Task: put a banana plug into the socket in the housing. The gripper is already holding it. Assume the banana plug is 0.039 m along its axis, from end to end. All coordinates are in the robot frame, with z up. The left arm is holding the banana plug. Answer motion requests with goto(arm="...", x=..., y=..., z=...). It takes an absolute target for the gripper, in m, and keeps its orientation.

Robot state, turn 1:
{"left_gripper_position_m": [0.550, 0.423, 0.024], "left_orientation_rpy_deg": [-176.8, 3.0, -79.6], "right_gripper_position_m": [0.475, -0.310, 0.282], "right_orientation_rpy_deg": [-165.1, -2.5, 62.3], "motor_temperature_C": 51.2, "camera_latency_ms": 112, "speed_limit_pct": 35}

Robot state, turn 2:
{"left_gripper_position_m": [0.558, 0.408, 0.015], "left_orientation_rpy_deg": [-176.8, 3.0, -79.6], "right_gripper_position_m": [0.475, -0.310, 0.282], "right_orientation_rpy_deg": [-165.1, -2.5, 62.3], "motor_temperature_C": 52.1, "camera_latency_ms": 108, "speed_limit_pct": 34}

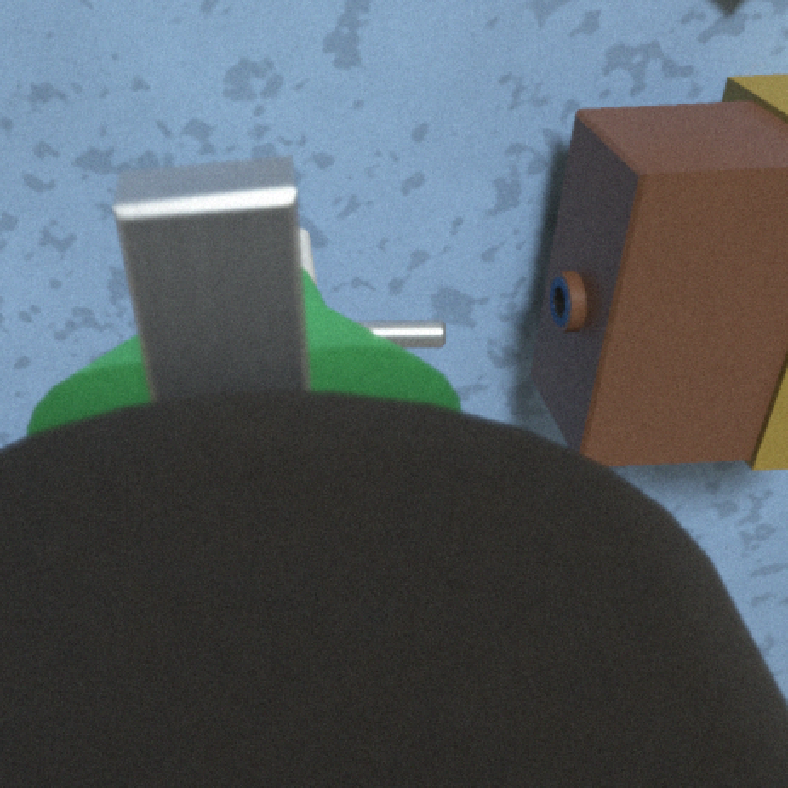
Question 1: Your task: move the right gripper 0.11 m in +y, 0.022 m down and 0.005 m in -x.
goto(arm="right", x=0.470, y=-0.200, z=0.260)
